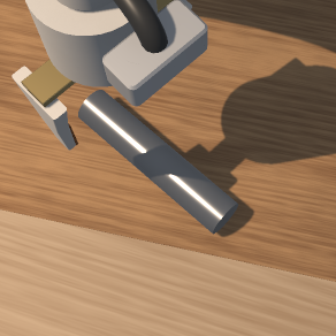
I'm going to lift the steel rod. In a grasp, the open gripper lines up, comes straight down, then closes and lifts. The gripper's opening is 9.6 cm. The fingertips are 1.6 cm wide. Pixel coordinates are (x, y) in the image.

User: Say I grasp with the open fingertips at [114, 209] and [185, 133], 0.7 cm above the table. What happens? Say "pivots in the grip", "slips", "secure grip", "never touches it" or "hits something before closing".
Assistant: secure grip
